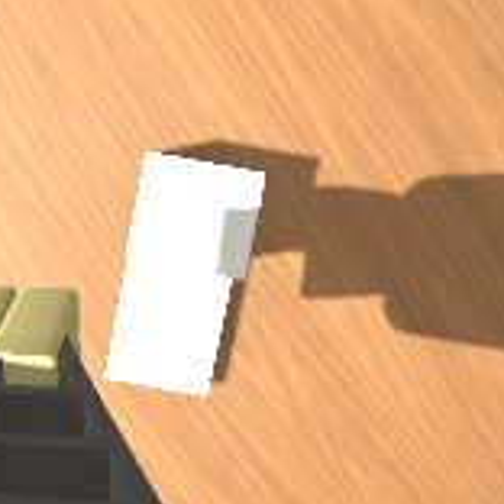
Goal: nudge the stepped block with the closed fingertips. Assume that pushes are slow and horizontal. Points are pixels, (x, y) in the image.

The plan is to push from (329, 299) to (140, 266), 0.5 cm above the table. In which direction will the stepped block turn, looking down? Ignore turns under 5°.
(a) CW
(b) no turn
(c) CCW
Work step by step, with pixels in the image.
In the image, it goes mostly left.
The center of mass is at (184, 246). Projected to the push's height, it's at (183, 242).
The push's line passes below the center of mass.
Pushing left, below the center of mass, turns it clockwise.
Answer: a
